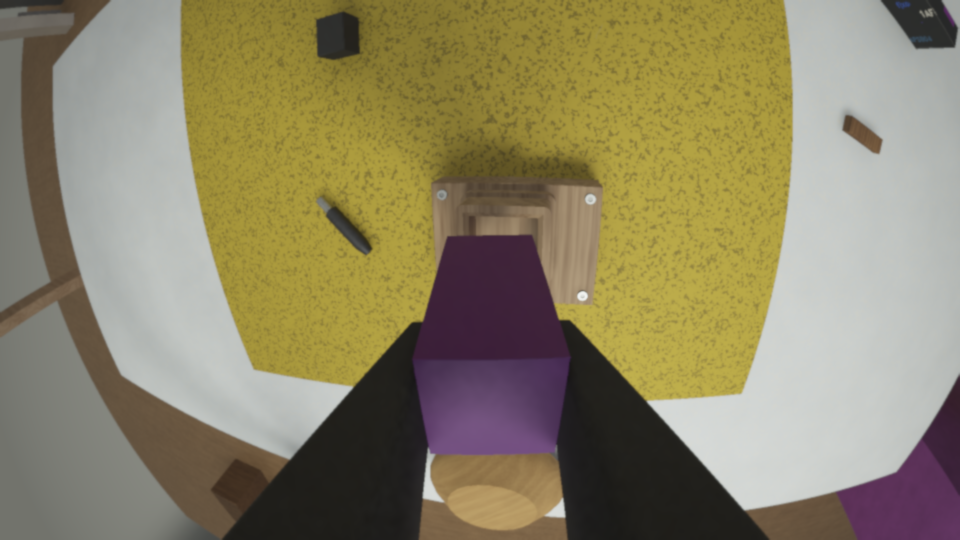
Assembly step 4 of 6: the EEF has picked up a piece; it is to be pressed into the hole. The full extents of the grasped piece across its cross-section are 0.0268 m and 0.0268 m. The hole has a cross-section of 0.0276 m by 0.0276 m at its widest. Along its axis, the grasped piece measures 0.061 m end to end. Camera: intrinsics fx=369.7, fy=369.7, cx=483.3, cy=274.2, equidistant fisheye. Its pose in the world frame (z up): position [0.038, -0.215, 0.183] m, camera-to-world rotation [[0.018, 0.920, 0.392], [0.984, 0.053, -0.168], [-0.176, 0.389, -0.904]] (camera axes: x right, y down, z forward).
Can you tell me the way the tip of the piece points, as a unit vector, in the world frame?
[-0.05, -0.17, -0.99]
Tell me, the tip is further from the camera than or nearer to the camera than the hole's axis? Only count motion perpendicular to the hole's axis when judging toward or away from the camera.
nearer
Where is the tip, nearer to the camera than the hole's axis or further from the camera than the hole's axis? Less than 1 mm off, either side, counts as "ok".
nearer
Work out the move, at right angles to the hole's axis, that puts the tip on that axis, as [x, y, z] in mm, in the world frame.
[2.1, 0.5, 0.0]
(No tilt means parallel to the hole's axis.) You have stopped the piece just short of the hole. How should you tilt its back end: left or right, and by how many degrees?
Left, 10°
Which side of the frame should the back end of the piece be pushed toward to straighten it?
Left
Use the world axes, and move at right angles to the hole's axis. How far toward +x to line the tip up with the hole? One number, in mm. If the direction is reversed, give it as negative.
2.1
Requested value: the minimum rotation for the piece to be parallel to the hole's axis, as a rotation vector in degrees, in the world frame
[10, -3, 0]
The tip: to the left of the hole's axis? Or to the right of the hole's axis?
left
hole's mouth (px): (502, 251)
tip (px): (490, 273)
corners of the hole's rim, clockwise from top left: (467, 217), (538, 219), (535, 285), (469, 281)
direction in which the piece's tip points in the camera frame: [0.01, -0.44, 0.90]
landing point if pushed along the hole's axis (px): (501, 246)
